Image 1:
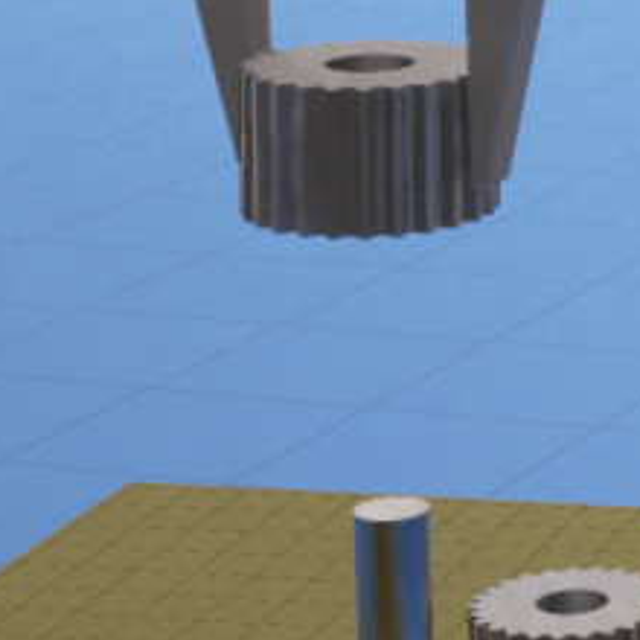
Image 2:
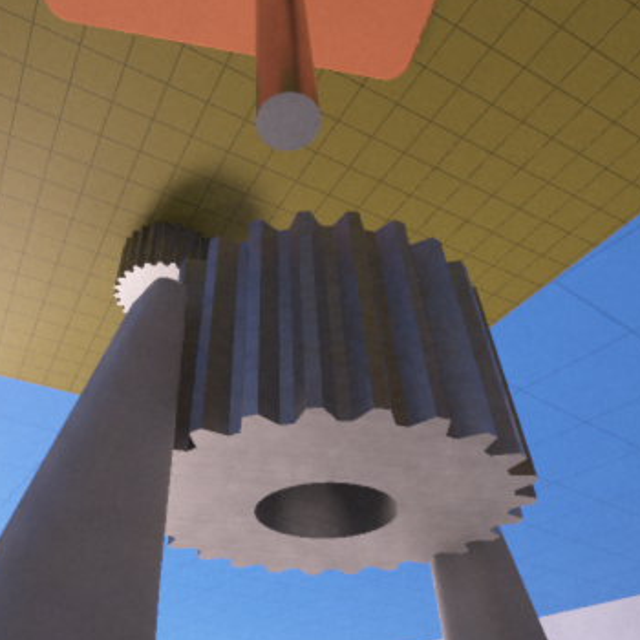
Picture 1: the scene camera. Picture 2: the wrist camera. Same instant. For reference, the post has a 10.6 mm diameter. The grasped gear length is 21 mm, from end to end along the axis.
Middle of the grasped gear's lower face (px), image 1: [371, 208]
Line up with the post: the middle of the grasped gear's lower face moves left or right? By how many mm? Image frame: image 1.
1 mm right
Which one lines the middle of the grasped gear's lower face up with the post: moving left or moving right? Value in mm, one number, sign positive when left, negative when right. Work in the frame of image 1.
-1
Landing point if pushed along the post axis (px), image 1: [381, 508]
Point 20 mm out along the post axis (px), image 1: [386, 369]
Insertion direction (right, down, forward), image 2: [0.00, -0.76, 0.65]
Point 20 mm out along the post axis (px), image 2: [294, 201]
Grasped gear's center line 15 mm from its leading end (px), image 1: [370, 102]
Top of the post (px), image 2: [288, 122]
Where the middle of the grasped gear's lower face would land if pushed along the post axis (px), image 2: [296, 125]
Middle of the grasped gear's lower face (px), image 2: [314, 334]
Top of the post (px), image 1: [391, 508]
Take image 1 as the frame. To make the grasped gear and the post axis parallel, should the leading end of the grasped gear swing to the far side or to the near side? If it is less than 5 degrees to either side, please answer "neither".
neither
